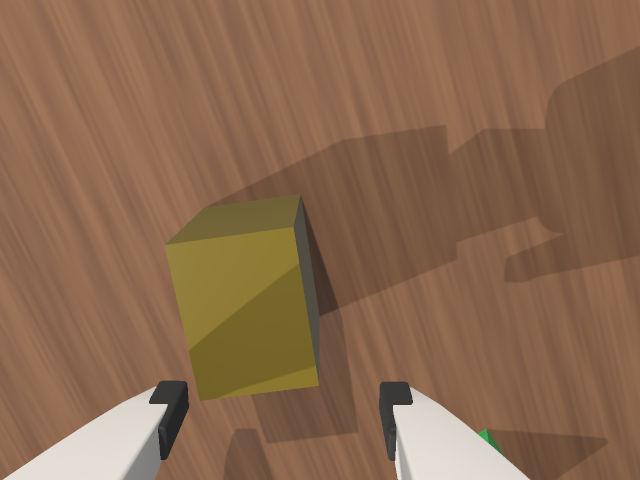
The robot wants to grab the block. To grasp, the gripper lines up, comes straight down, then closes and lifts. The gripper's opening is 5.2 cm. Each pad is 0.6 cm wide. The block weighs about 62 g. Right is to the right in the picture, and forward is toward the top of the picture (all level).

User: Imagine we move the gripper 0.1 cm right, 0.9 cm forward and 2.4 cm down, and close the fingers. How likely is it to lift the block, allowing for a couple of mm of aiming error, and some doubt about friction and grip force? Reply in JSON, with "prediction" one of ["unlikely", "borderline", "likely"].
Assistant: {"prediction": "borderline"}
